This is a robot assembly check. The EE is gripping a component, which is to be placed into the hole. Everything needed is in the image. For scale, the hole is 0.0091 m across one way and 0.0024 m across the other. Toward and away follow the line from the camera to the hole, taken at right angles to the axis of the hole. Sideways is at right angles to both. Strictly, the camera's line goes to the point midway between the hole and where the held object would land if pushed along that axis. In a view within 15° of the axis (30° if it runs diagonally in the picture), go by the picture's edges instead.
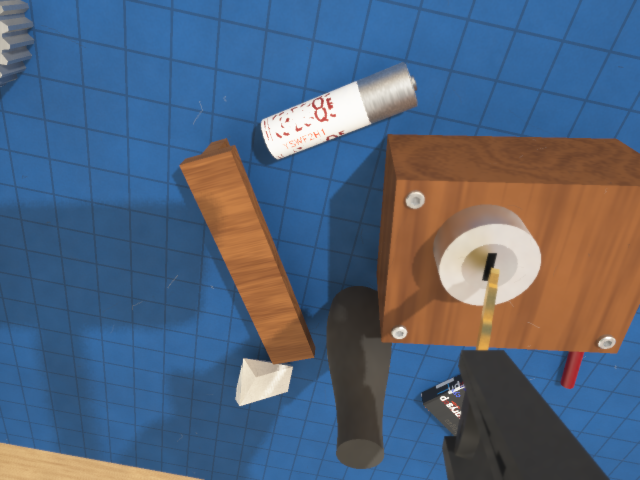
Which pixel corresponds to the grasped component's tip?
[494, 272]

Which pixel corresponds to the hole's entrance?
[489, 267]

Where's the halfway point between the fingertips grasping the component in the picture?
[470, 402]

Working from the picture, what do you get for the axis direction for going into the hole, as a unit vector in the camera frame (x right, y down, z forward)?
[0.07, -0.51, 0.85]

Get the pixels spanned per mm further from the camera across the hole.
3.0

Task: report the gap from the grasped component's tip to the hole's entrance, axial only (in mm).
2.8 mm

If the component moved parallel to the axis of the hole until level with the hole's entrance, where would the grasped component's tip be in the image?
[491, 266]

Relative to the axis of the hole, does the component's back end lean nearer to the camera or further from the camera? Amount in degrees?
further, 1°

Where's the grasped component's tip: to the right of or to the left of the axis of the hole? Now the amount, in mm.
right, 0.6 mm

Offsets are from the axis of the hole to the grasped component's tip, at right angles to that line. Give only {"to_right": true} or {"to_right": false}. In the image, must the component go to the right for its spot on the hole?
{"to_right": false}

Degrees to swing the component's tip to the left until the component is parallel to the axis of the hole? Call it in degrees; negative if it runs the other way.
+21

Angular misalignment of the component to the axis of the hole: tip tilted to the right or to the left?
right
